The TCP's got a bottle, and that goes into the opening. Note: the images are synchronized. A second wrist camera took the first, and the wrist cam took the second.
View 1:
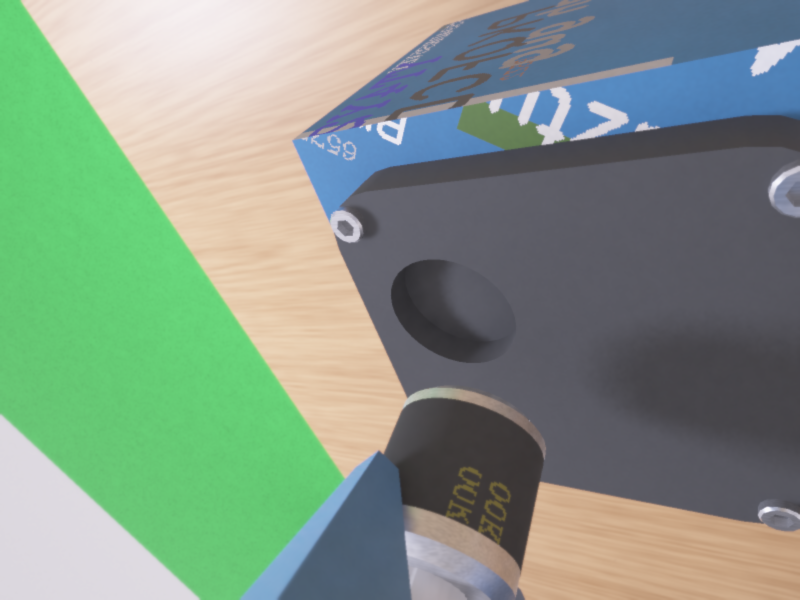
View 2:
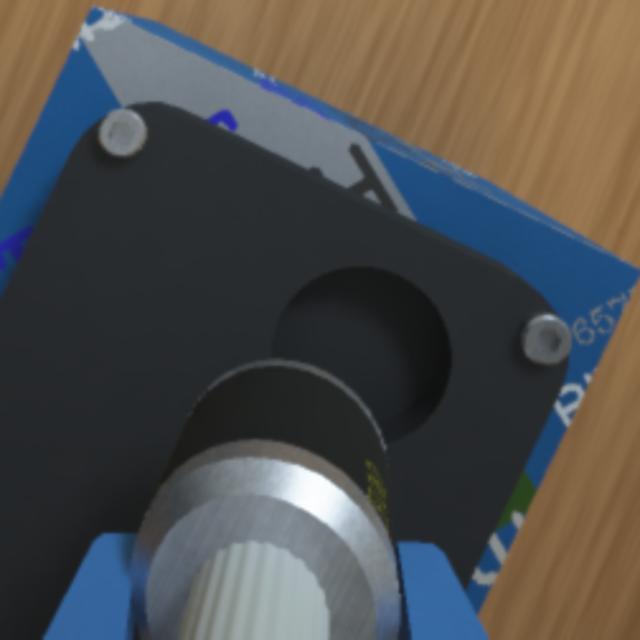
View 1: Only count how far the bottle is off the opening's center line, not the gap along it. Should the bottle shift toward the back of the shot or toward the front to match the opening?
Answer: Toward the front

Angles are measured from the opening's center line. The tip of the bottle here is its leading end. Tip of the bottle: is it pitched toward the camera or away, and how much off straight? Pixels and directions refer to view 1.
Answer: Toward, 4°

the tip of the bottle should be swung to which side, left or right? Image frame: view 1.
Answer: right

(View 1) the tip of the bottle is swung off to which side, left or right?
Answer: left

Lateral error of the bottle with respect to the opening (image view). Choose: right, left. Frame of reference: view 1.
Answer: Right
